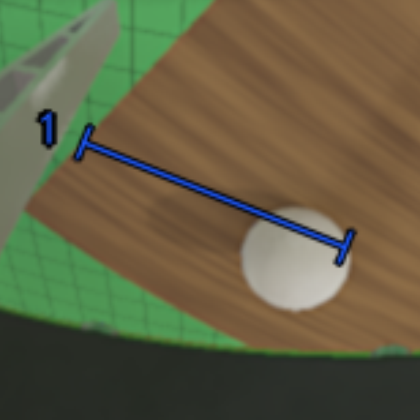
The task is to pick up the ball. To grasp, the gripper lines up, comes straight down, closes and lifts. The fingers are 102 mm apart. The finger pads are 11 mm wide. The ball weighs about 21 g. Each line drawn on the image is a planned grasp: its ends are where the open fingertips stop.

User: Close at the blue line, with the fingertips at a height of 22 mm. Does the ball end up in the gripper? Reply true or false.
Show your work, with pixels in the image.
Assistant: Open fingertips: (83, 142) and (345, 247)
Way in: a finger hits the ball at (338, 270).
Answer: false
